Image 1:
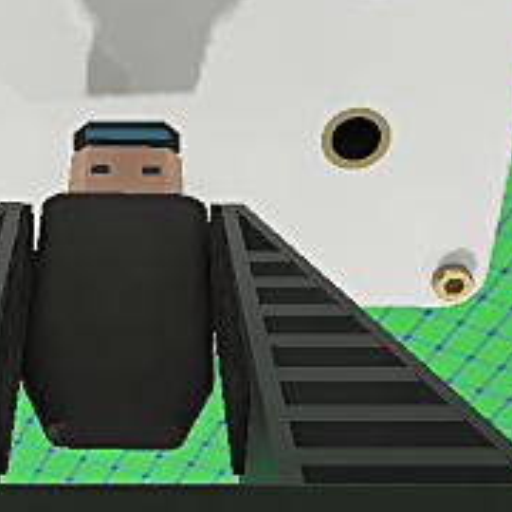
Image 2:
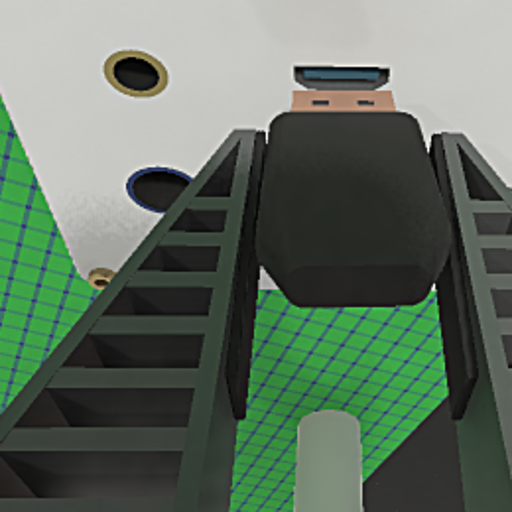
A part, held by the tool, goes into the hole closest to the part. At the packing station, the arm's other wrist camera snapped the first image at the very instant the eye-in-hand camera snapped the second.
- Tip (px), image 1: (127, 157)
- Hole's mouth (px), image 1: (127, 137)
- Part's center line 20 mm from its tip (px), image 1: (121, 287)
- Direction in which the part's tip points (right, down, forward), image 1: [0.02, -0.67, 0.75]
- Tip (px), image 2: (341, 103)
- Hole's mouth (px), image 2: (341, 78)
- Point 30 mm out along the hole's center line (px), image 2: (342, 248)
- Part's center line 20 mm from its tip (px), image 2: (348, 181)
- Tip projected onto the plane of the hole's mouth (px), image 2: (341, 78)
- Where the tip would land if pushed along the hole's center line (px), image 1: (127, 137)
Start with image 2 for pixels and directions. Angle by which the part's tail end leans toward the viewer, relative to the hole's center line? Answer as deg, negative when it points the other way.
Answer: 16
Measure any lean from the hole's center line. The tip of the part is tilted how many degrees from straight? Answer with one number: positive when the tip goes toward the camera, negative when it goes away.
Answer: -16°
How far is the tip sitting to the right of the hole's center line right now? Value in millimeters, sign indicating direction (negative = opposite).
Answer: 0
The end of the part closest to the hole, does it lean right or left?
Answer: It leans left.
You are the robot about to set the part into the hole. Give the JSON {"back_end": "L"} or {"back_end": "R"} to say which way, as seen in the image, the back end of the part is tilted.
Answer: {"back_end": "R"}
